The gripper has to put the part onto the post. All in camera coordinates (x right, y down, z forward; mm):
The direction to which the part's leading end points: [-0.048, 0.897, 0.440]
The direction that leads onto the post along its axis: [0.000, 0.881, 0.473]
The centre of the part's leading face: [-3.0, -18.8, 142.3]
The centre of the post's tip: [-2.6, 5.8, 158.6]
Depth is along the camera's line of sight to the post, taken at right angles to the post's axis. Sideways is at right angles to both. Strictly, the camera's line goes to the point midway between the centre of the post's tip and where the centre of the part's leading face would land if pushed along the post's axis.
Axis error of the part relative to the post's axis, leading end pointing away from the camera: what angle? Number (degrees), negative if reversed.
-2

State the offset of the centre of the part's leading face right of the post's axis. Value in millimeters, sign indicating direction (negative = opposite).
-0.5

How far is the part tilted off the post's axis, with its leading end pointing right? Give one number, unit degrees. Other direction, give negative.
-3

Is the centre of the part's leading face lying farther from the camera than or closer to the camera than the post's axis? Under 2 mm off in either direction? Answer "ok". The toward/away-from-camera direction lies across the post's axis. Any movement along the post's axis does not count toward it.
Closer
